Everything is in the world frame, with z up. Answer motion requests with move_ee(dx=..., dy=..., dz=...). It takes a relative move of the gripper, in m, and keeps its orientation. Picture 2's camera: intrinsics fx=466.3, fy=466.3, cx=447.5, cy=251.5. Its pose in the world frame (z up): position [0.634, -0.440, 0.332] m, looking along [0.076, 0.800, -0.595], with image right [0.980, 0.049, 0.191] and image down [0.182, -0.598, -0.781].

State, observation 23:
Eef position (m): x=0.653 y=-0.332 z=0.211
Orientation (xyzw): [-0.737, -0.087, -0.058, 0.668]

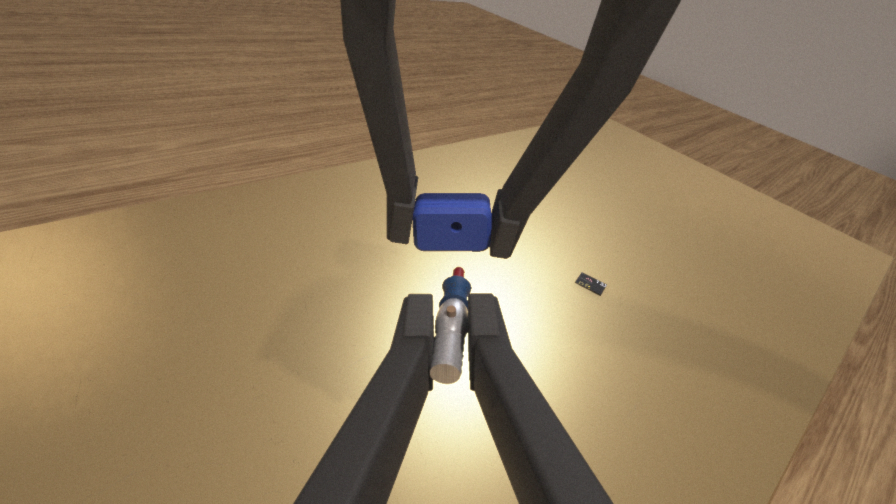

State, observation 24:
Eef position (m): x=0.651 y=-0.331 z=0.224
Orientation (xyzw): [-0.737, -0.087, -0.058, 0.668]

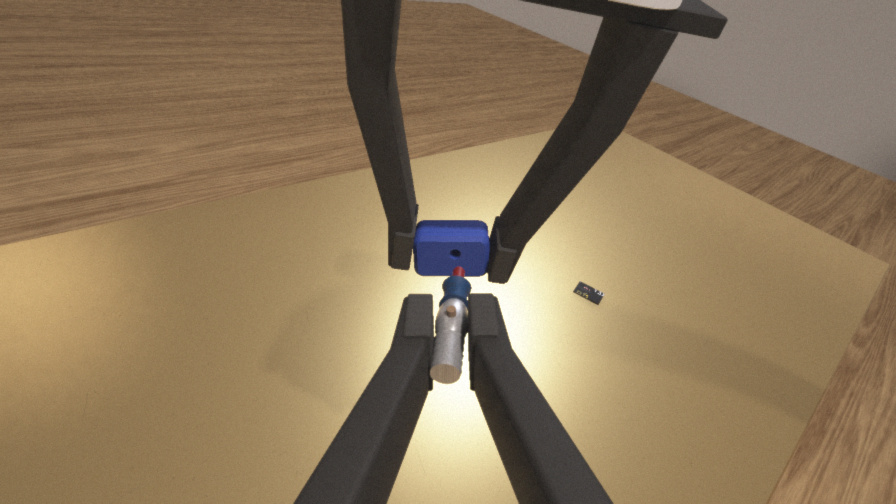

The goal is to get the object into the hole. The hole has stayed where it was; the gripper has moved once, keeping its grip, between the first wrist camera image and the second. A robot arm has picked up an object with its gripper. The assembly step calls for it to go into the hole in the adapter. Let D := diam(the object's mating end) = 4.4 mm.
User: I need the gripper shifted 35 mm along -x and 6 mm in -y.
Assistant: move_ee(dx=-0.035, dy=-0.006, dz=0.000)
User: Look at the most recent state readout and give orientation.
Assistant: [-0.737, -0.087, -0.058, 0.668]
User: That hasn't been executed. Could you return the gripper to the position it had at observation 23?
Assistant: move_ee(dx=0.002, dy=-0.001, dz=-0.013)
